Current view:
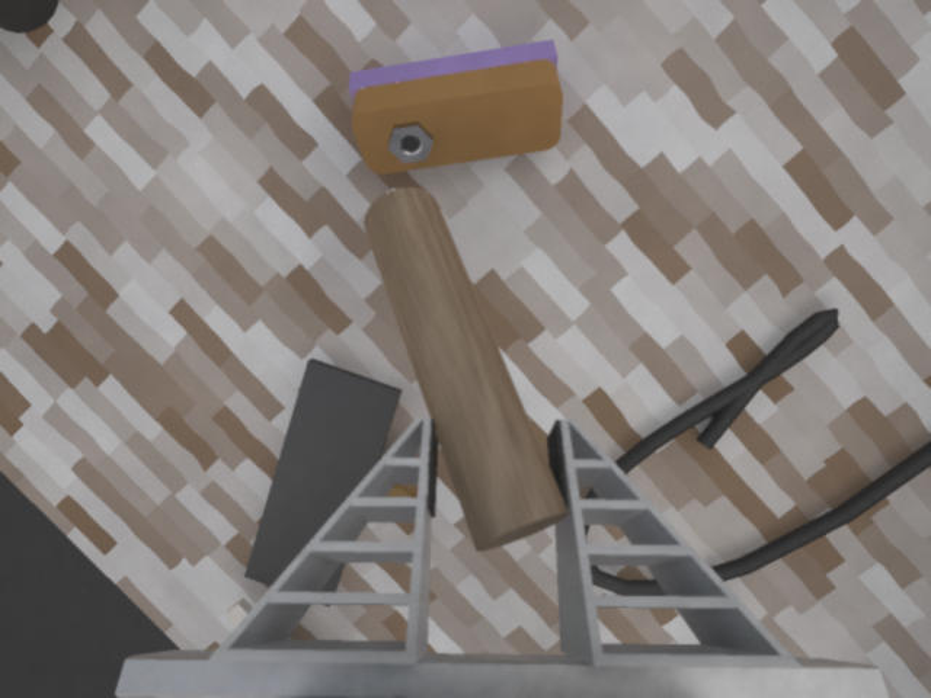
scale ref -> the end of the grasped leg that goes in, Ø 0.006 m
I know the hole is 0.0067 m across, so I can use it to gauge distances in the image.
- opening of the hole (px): (410, 145)
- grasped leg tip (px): (393, 195)
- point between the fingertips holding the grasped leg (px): (494, 428)
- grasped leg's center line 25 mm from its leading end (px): (415, 253)
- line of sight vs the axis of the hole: 38 degrees
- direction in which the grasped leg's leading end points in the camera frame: [-0.33, -0.82, 0.48]

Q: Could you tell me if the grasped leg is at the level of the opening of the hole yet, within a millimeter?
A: no
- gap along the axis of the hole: 23.5 mm
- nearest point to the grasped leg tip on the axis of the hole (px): (411, 195)
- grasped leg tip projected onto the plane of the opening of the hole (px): (394, 145)

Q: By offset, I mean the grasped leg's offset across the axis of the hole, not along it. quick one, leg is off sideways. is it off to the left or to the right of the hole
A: to the left

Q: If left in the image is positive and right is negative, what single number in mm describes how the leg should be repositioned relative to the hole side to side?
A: -5.5 mm

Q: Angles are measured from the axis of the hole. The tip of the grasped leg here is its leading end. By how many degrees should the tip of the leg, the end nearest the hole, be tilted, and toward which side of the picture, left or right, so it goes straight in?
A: 15° to the right

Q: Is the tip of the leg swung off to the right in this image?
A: No.

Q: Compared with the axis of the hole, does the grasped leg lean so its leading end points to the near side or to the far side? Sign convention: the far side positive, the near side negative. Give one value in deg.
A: 4

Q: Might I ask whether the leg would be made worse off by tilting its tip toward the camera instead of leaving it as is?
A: No
